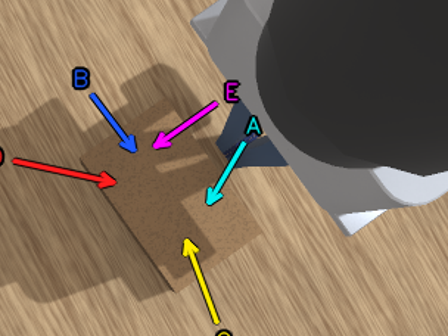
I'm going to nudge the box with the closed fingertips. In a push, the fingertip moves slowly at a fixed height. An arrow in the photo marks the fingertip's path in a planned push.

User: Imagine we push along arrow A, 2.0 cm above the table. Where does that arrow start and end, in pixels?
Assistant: From (243, 143) to (209, 202)

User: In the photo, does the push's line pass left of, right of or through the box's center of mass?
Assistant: Right of it

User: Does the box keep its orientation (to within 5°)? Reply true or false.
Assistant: false
